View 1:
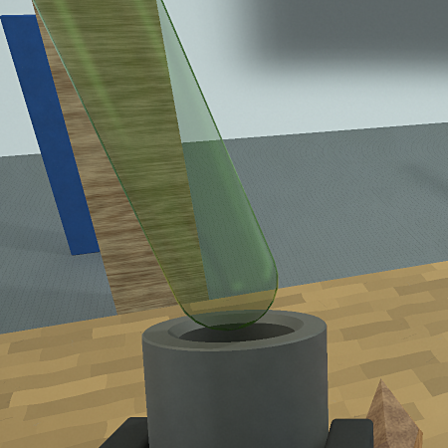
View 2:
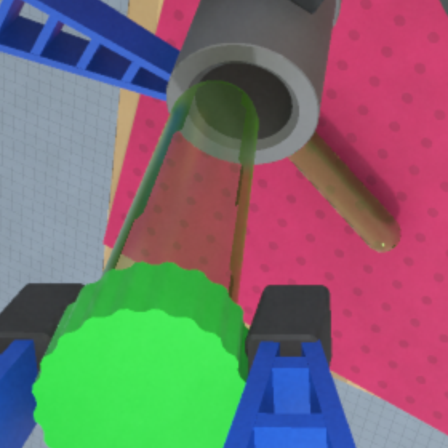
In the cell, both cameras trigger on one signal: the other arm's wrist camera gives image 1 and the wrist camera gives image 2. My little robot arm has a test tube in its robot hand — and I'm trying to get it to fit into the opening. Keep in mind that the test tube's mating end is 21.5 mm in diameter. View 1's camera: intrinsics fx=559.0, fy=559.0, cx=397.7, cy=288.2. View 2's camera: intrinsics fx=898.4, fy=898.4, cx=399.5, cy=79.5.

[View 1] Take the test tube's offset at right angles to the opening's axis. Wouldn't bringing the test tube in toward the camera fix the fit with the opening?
No
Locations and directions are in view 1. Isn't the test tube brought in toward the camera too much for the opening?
Yes
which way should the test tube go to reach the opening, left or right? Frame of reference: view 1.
left
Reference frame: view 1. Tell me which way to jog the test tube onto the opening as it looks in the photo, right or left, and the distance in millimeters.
Left, 1.9 millimeters
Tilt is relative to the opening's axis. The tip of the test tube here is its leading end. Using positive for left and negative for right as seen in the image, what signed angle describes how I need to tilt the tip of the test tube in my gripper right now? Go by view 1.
21°
